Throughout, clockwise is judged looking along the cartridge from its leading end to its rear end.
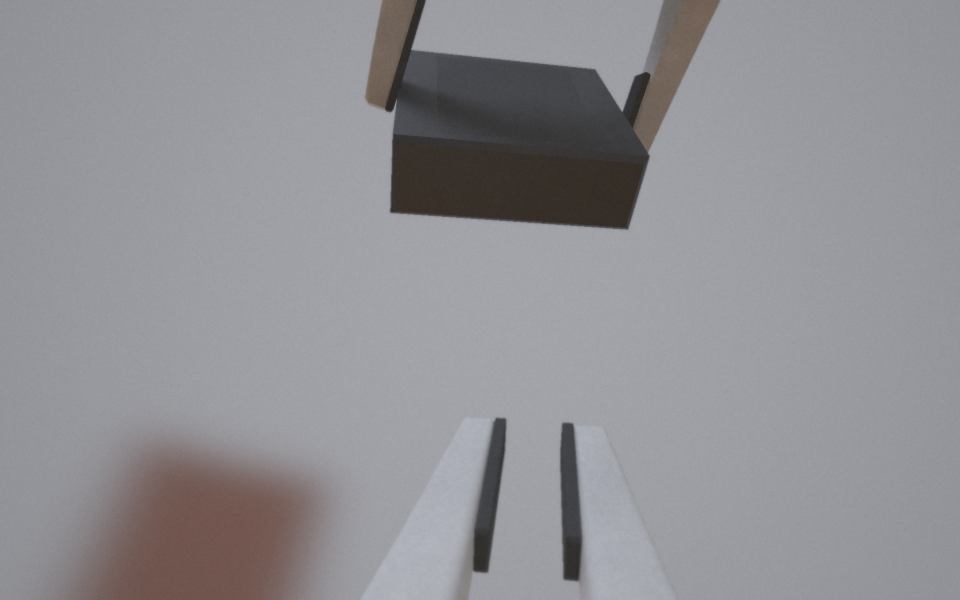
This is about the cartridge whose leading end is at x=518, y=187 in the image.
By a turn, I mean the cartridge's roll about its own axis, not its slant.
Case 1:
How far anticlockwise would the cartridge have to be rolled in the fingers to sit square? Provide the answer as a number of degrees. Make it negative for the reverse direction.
-15
